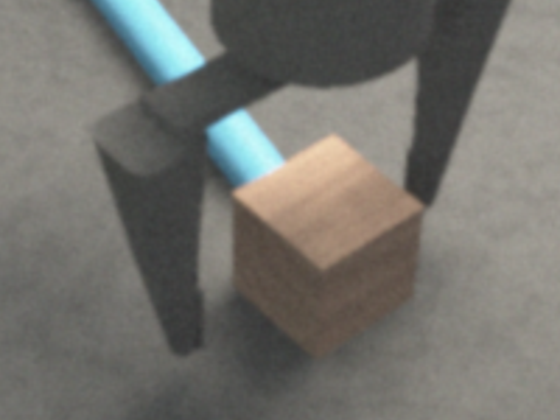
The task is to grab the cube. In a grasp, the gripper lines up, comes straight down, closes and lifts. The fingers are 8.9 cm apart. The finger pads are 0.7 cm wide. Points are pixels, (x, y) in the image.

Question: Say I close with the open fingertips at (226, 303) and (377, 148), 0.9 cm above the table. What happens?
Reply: It slips out as the fingers close.
